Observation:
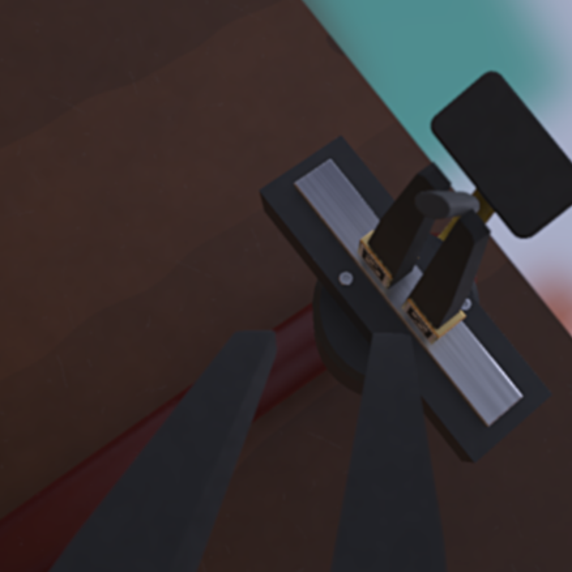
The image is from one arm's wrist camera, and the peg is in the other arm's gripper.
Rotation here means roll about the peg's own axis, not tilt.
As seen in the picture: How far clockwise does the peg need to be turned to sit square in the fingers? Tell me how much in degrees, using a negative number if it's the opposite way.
+28
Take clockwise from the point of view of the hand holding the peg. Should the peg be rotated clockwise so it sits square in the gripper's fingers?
no
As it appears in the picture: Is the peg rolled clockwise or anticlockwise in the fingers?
anticlockwise
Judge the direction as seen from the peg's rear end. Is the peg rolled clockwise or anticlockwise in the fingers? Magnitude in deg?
clockwise, 28 degrees
